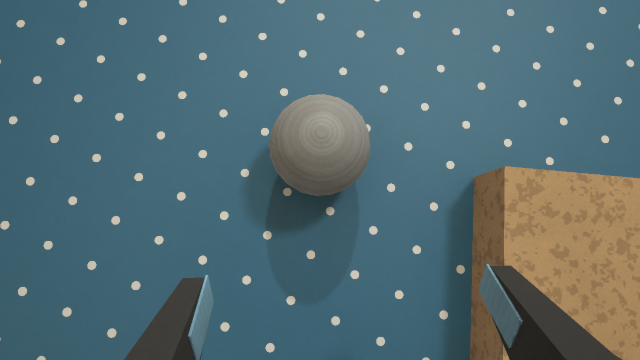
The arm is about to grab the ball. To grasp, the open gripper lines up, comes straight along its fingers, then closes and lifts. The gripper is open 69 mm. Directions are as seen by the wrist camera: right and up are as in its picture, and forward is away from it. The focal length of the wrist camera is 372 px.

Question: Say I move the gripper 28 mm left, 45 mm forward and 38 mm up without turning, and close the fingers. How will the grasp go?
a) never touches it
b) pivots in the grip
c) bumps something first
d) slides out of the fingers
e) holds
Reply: c

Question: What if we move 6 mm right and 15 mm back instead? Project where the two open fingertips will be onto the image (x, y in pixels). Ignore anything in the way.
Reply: (219, 309) and (540, 295)

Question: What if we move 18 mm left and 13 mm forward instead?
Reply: (161, 274) and (400, 265)

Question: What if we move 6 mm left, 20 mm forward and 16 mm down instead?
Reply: (209, 323) and (433, 313)

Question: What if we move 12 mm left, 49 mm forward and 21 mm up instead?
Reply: (217, 197) and (396, 191)
